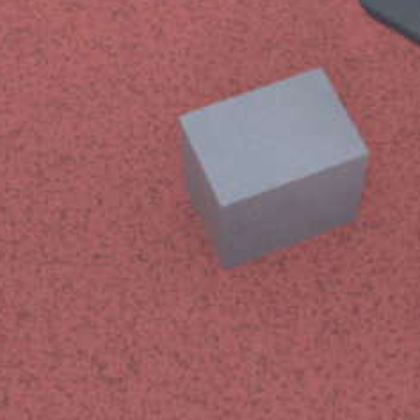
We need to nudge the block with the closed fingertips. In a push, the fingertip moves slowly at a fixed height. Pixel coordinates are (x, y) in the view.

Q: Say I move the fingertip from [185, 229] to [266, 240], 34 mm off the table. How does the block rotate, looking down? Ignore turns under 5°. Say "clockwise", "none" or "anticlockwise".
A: anticlockwise
